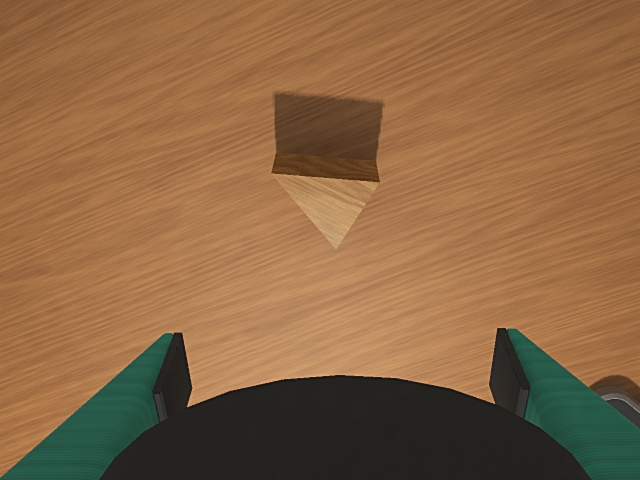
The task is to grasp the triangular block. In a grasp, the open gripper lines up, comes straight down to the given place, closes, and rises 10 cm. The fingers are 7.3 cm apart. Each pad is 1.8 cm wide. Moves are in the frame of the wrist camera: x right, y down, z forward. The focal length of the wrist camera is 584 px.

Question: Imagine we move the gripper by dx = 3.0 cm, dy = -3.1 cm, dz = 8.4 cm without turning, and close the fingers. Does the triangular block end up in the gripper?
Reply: No.

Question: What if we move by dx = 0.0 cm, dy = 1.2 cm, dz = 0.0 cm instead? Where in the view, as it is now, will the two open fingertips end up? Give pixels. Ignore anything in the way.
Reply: [187, 410] and [492, 407]
